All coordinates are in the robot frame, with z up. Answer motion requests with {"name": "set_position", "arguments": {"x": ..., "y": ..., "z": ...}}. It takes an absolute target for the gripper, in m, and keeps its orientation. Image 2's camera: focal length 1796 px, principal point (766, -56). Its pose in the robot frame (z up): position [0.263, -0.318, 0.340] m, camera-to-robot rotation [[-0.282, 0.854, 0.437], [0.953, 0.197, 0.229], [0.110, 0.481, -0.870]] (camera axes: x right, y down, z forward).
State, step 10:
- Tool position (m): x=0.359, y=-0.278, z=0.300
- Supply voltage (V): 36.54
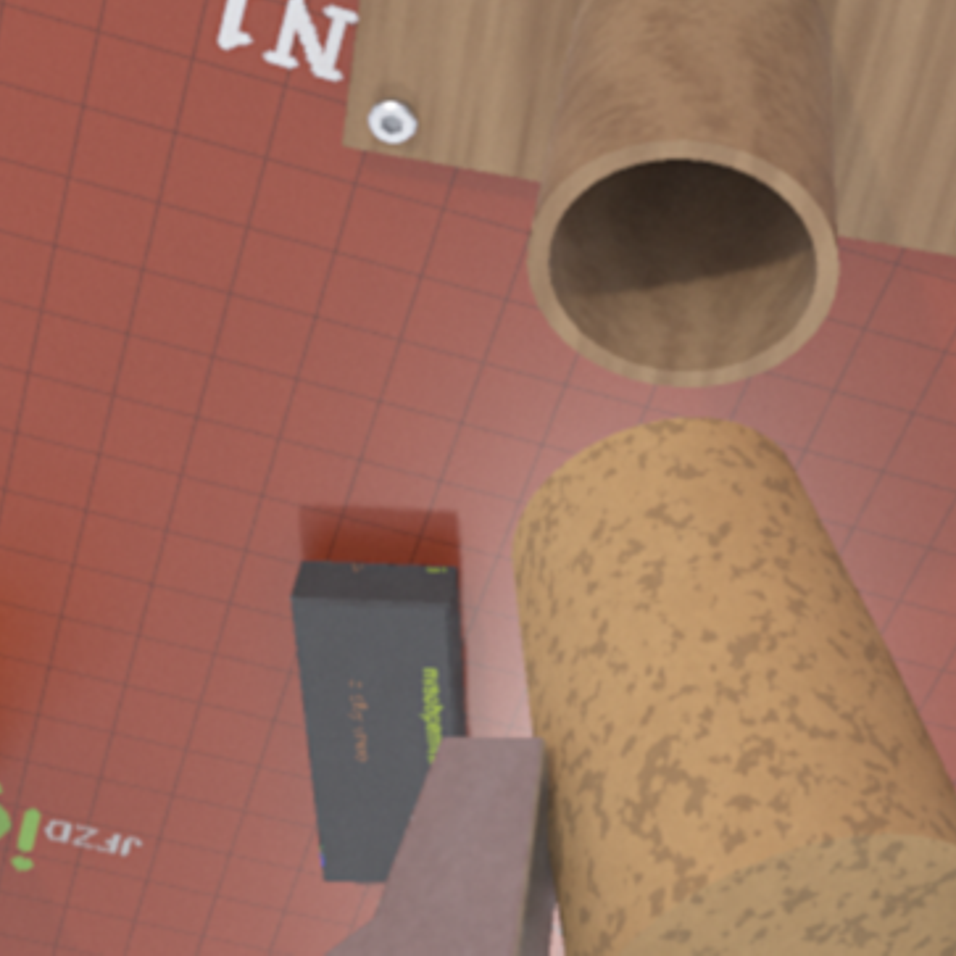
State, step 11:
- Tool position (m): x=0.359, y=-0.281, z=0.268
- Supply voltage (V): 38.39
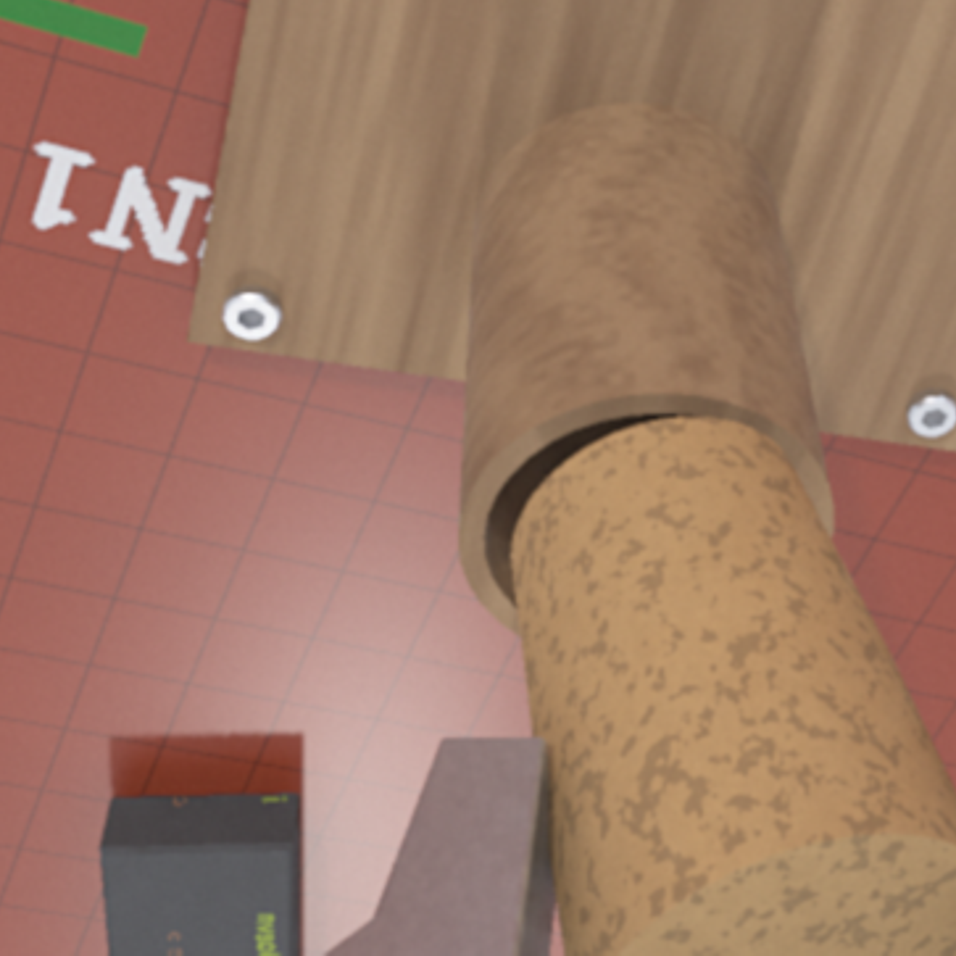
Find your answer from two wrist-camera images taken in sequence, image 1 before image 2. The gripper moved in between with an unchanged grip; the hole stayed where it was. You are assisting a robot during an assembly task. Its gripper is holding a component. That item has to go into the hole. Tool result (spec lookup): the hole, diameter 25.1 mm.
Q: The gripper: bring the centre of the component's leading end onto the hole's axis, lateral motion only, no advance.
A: {"name": "set_position", "arguments": {"x": 0.364, "y": -0.280, "z": 0.268}}
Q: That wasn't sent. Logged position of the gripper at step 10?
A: x=0.359, y=-0.278, z=0.300
